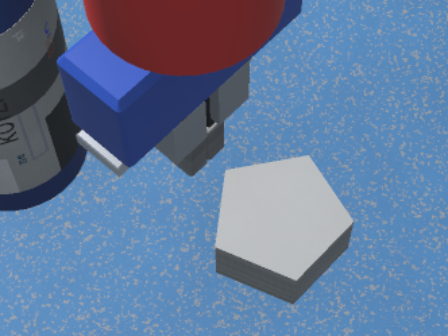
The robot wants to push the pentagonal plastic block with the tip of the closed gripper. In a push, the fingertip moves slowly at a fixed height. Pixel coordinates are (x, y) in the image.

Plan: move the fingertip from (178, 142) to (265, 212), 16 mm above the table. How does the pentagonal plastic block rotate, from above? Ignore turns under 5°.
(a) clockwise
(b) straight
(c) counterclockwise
b

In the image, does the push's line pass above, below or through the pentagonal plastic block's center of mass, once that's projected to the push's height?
Through it

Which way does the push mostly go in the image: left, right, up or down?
right
